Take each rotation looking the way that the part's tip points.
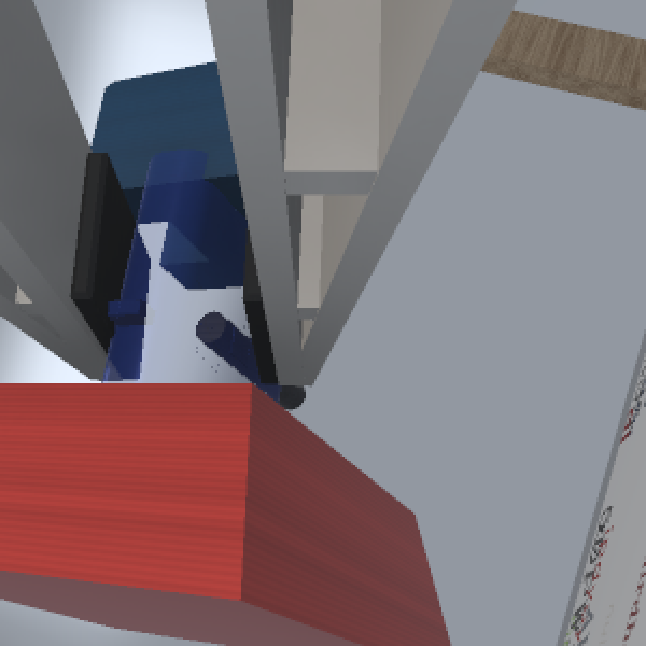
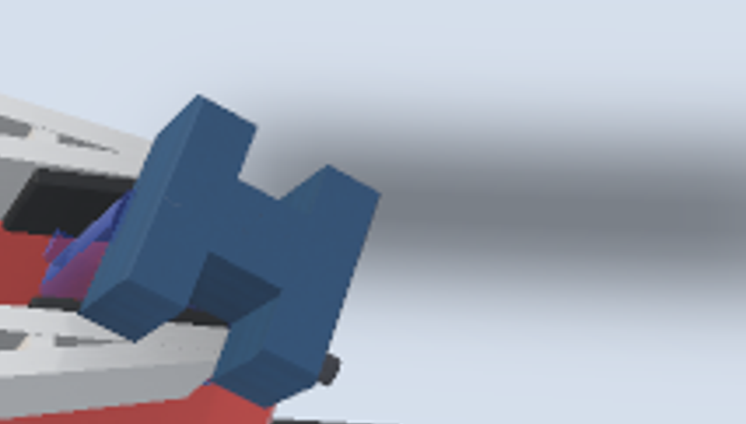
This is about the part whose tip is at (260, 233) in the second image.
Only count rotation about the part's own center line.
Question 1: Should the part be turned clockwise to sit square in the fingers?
yes
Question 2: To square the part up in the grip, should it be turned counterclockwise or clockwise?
clockwise
